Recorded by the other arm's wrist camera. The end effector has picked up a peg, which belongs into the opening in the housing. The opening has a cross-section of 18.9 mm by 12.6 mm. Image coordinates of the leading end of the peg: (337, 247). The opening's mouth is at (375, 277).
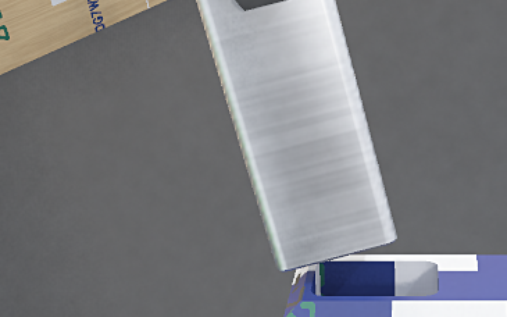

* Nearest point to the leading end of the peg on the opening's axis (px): (375, 256)
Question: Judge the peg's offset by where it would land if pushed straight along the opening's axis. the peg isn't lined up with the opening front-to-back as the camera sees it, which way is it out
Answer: back, away from the camera
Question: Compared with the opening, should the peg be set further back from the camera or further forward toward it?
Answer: Further forward
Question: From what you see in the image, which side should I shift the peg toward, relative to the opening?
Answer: The right
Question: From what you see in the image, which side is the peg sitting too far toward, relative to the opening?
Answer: The left
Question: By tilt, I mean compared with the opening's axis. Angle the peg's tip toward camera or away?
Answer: away
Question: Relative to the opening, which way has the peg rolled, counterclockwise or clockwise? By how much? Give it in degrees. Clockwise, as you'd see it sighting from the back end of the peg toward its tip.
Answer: Counterclockwise, 6°
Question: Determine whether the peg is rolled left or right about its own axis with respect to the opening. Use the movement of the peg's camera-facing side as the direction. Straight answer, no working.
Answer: Right
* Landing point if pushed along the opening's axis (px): (337, 268)
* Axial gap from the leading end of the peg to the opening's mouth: 4 mm
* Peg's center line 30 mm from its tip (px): (283, 55)
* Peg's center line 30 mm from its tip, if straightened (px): (330, 52)
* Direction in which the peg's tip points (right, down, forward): [0.24, 0.93, 0.30]
